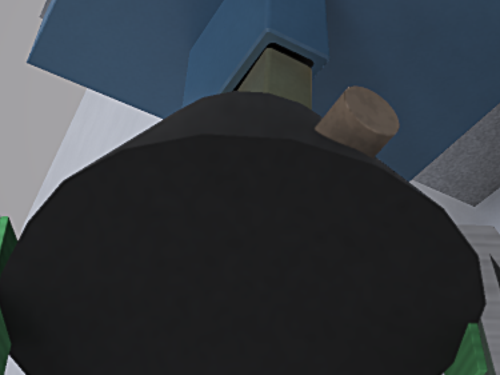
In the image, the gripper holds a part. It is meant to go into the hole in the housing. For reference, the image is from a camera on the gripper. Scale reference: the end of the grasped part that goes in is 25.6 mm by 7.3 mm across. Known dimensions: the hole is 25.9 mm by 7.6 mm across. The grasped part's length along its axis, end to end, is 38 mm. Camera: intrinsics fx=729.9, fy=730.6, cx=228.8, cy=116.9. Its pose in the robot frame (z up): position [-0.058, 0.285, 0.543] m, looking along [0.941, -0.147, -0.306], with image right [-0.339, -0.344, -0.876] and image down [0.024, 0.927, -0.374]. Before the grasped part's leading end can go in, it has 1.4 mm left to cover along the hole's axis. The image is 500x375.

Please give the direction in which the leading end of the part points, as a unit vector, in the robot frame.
[0.68, -0.73, -0.07]
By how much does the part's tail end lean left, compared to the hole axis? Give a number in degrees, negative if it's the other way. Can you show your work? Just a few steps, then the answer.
Leading end at (248, 114)
30 mm back along its center line: (232, 273)
If it were straight, that would be at (240, 286)
The difference has a component of 9.2 px left
At about 8.34 px/mm, that's 9.2 / 8.34 = 1.1 mm
Its tail end leans asin(1.1 / 30) = 2° that way, so its leading end points right
So: 2
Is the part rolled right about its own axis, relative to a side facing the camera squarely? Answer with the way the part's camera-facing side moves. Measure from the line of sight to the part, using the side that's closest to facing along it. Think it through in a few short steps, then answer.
Across its leading end, its midline runs from (227, 104) to (268, 123)
Square to the camera, that would run from (225, 111) to (271, 116)
So it's rolled about 24° right
So: Yes
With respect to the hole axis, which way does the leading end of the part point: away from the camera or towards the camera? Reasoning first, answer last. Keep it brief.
Leading end at (248, 114)
30 mm back along its center line: (232, 273)
If it were straight, that would be at (240, 286)
The difference has a component of 11.9 px towards the camera
At about 4.66 px/mm, that's 11.9 / 4.66 = 2.6 mm
Its tail end leans asin(2.6 / 30) = 5° that way, so its leading end points away from the camera
So: Away
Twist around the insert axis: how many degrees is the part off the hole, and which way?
2°, counterclockwise
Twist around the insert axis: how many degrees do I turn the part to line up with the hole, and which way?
2°, clockwise
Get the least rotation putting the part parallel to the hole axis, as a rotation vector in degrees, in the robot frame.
[-3, -3, -3]
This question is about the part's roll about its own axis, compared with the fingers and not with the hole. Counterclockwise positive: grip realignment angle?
+26°
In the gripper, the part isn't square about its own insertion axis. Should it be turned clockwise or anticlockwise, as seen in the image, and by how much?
anticlockwise, 26°
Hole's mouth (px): (248, 108)
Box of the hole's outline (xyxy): [187, 40, 316, 165]
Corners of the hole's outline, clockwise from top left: (270, 40), (316, 62), (229, 165), (187, 149)
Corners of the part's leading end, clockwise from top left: (267, 46), (310, 66), (231, 172), (193, 156)
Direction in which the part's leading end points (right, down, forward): [0.08, -0.63, 0.77]
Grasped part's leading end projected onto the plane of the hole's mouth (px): (248, 107)
